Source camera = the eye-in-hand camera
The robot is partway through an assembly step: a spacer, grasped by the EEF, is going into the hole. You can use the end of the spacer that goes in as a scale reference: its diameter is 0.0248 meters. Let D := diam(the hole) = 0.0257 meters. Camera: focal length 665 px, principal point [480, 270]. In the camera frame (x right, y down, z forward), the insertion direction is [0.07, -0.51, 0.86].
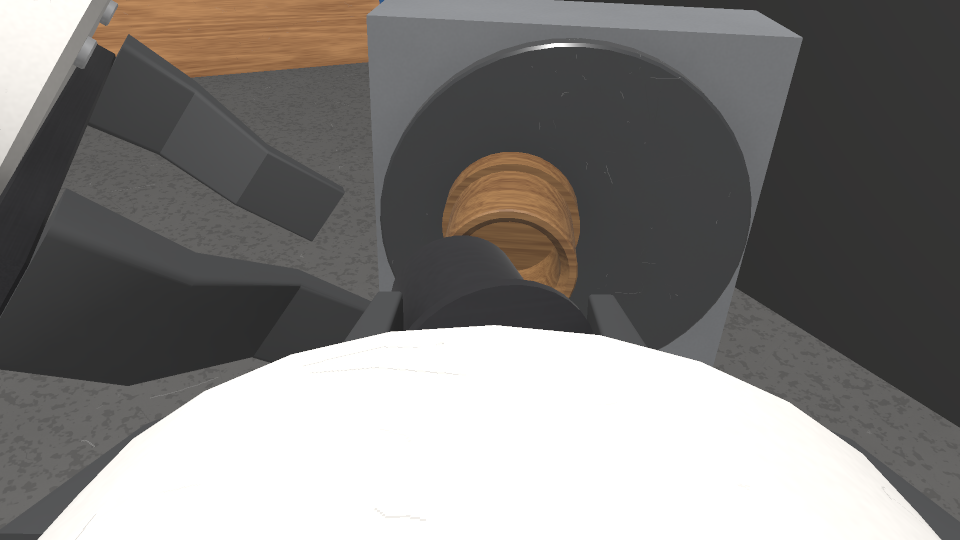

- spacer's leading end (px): [455, 294]
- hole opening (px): [507, 272]
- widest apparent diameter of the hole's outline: 105 px
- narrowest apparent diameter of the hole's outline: 90 px
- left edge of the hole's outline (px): [455, 266]
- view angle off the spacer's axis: 32°
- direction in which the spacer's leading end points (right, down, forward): [-0.27, -0.44, 0.86]
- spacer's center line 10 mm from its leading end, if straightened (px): [449, 324]
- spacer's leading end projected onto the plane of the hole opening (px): [469, 220]

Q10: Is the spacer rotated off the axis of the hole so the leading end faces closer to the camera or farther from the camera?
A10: farther

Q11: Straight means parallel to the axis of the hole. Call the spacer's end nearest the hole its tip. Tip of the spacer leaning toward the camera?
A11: No

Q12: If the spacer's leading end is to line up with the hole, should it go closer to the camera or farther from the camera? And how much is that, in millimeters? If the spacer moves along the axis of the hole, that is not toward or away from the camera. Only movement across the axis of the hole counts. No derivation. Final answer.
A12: 12.9 mm farther

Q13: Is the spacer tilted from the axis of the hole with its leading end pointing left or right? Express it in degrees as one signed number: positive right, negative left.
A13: -19

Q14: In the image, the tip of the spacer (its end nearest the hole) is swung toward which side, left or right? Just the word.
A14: left
